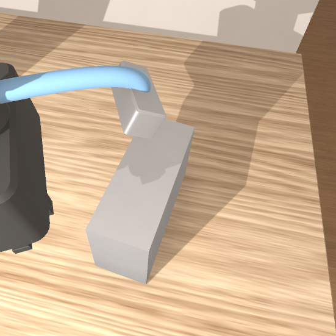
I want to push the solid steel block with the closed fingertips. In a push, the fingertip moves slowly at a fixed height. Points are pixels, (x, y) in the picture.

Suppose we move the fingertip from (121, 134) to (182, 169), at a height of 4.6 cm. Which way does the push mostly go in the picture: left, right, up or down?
right

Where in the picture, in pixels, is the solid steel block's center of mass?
(145, 195)

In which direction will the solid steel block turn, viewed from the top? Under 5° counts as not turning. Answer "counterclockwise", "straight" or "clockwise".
clockwise
